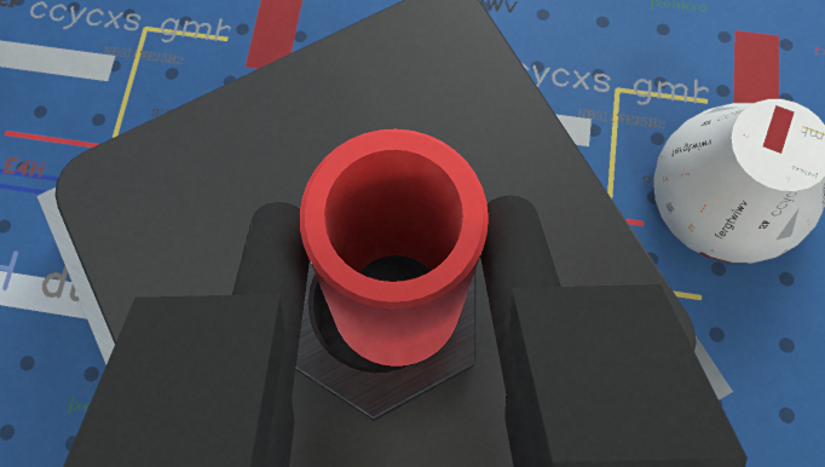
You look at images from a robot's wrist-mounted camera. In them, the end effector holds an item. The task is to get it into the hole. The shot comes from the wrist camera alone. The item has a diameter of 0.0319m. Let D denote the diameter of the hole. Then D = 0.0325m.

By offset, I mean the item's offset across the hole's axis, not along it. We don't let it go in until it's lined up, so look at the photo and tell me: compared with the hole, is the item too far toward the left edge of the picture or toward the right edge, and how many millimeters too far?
Toward the right edge, 5 mm
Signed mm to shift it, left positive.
5 mm
